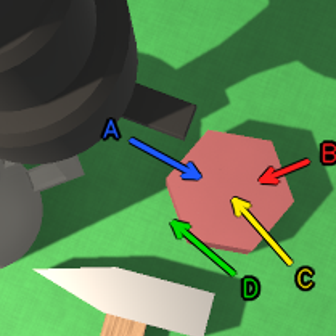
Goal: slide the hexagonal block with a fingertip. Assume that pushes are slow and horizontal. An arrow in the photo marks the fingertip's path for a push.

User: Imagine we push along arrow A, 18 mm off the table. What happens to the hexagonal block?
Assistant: It slides along with almost no turn.

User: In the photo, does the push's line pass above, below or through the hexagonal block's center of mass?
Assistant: Through it

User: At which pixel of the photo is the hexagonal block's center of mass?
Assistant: (228, 193)

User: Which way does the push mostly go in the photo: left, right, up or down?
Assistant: right

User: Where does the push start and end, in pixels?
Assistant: From (131, 140) to (197, 176)
